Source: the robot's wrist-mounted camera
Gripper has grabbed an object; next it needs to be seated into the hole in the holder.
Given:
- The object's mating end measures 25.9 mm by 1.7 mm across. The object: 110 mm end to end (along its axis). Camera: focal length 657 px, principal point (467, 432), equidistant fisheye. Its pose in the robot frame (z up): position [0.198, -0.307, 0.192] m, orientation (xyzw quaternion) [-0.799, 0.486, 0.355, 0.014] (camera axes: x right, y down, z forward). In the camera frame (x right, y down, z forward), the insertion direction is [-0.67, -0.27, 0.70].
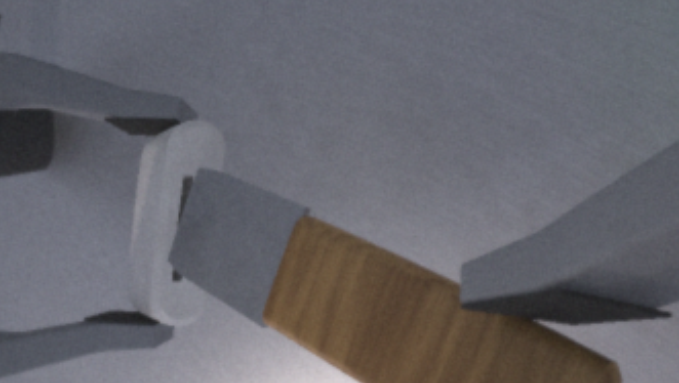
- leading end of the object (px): (183, 214)
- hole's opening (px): (182, 228)
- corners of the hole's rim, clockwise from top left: (183, 174), (193, 175), (181, 281), (171, 281)
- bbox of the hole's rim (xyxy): [171, 174, 193, 281]
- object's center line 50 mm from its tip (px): (319, 286)
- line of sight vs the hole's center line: 17 deg
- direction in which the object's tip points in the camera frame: [-0.79, -0.48, 0.39]
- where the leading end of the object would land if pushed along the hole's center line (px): (176, 215)
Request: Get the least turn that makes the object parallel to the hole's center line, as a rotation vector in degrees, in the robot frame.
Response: [-14, -1, 18]
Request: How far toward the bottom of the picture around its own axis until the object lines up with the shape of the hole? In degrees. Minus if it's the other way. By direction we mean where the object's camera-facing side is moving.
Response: +7
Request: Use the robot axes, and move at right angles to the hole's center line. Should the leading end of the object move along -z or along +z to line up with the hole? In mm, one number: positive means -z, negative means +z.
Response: +1.1
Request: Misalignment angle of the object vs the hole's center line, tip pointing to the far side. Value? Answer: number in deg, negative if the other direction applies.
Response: -15
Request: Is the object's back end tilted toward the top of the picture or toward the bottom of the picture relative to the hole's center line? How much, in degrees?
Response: down, 17 deg
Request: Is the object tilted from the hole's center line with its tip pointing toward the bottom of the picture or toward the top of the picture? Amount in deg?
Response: up, 17 deg
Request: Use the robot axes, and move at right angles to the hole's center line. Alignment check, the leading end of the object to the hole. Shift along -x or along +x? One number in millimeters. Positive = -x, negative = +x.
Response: +3.1
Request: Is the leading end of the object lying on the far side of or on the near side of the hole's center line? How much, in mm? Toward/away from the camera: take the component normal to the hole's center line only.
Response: near side, 1.5 mm
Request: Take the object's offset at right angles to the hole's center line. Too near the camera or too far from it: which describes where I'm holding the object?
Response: Too near the camera.
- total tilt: 23 deg
